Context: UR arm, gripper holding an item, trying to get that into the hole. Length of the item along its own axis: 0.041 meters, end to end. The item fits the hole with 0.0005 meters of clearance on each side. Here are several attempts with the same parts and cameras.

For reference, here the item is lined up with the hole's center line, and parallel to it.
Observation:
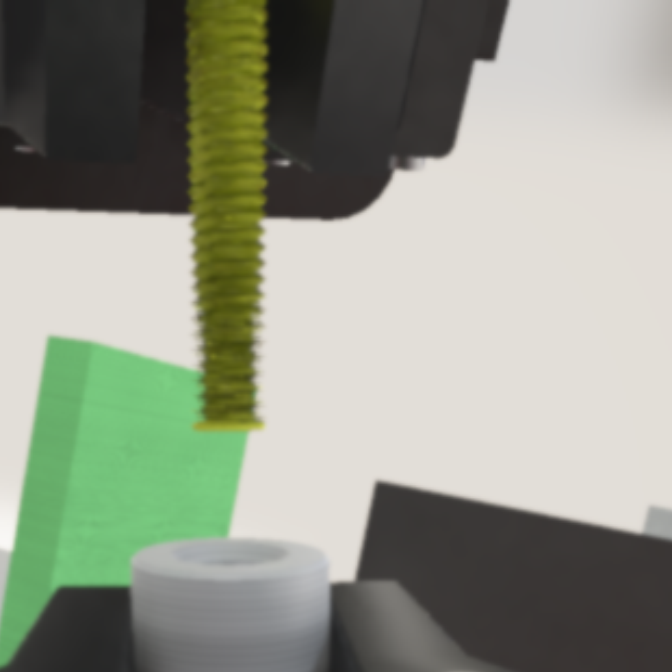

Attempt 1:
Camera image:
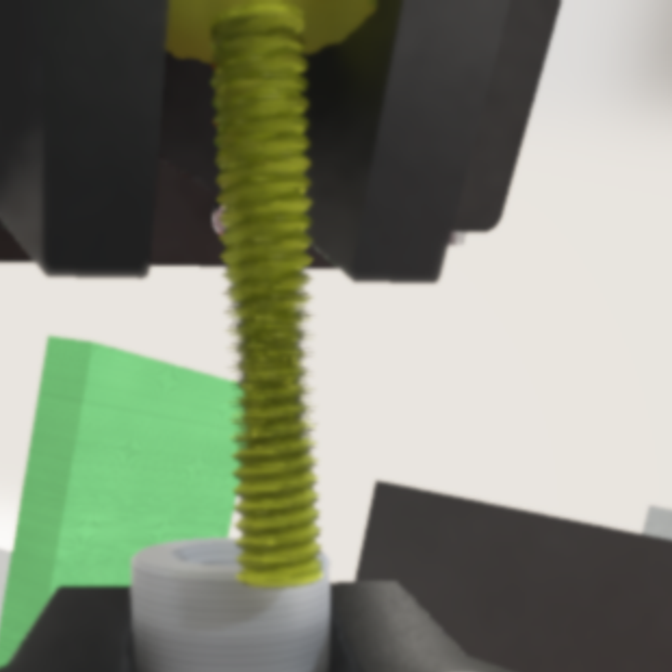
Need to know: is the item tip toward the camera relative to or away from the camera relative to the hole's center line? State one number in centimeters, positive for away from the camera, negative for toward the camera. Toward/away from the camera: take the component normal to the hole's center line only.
-1.07
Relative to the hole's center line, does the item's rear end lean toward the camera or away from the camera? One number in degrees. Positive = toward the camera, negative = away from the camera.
1
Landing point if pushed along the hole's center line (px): (279, 582)

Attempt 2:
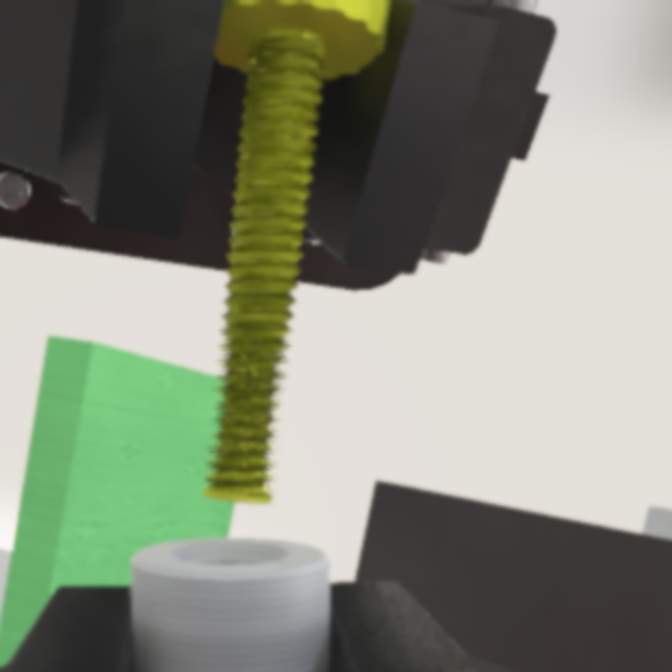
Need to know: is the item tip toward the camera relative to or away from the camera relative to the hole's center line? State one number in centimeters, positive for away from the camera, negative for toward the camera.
0.17
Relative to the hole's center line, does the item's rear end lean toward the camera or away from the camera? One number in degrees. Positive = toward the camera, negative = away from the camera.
-2
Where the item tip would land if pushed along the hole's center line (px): (237, 549)

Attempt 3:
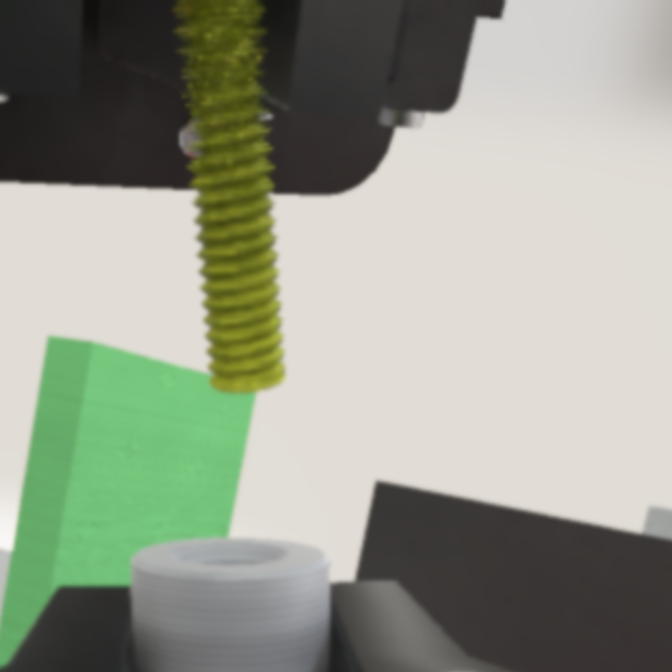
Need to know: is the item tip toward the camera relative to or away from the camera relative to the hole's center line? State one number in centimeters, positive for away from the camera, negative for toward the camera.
-0.20
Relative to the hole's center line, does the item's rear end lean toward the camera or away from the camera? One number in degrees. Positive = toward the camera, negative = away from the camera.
17
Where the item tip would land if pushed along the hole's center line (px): (248, 558)

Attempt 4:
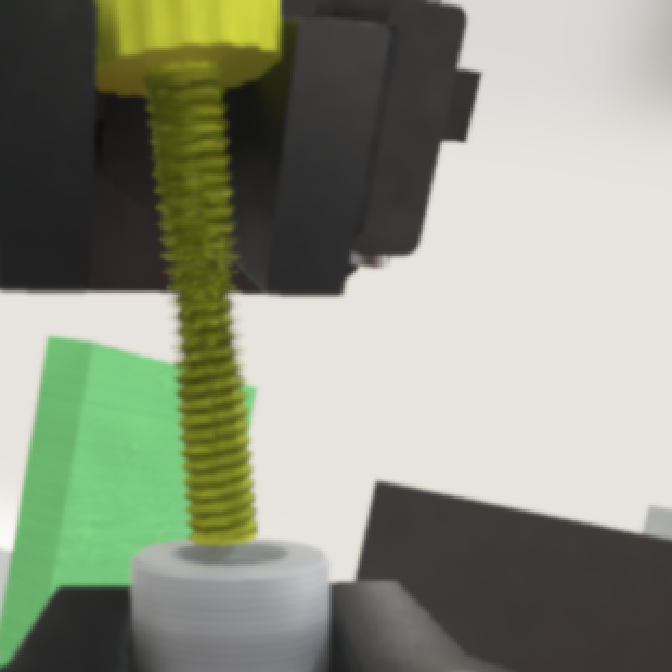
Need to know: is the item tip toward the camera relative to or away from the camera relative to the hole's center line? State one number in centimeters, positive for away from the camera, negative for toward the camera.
0.18
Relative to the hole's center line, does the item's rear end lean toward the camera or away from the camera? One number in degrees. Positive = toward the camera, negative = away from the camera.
5
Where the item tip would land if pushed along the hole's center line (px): (223, 549)

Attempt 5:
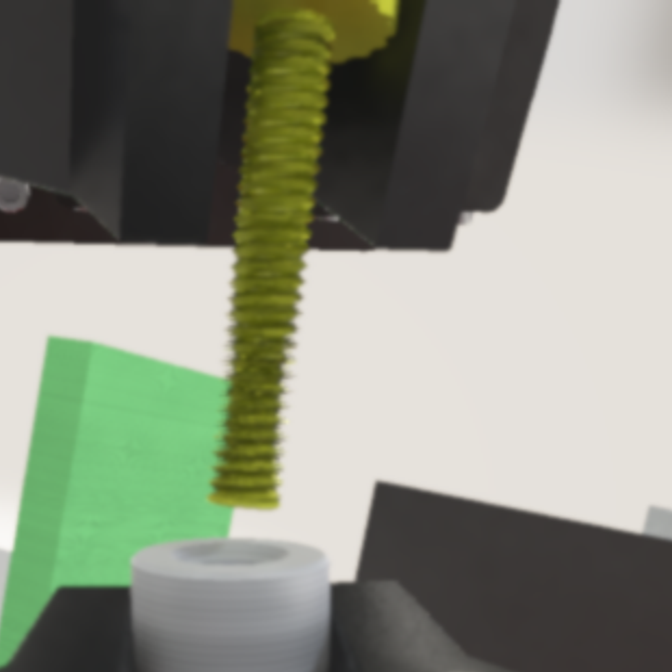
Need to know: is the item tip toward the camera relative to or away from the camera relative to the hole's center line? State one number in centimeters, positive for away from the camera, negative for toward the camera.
-0.10
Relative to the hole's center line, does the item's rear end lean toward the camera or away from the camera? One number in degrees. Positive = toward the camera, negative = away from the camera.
-1
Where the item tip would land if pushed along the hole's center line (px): (243, 555)

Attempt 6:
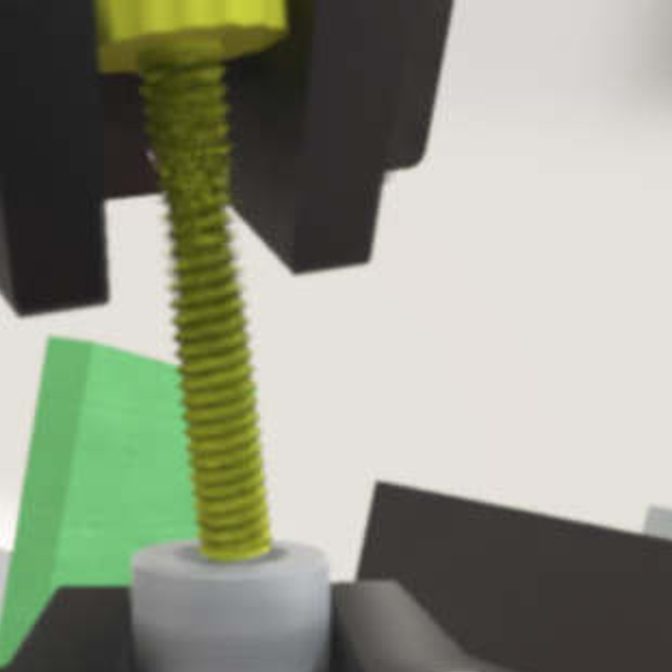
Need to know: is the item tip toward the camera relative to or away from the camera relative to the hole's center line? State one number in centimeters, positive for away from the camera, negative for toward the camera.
-0.16
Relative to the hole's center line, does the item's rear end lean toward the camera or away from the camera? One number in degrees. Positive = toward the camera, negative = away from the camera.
11
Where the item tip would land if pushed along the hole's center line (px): (236, 557)

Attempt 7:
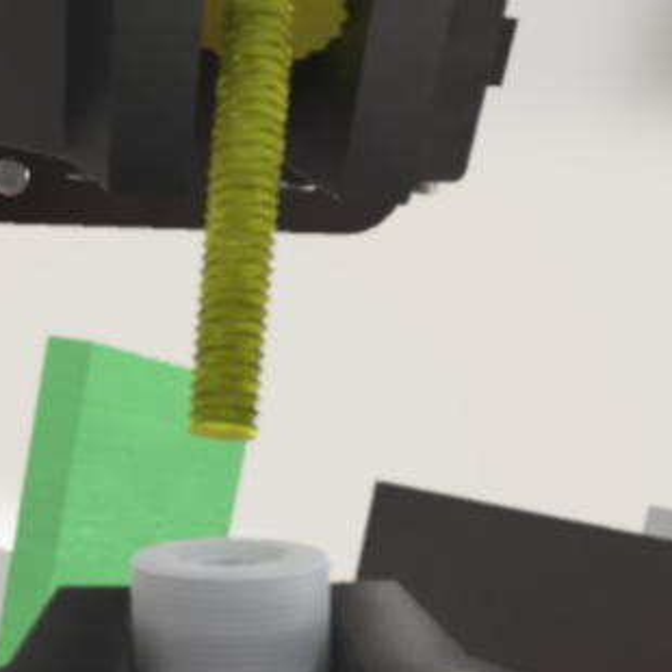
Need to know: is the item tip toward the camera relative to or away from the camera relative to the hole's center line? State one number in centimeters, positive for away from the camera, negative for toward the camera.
0.20
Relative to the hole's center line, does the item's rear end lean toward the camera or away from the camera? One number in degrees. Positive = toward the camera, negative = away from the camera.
-11
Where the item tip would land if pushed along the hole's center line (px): (222, 548)
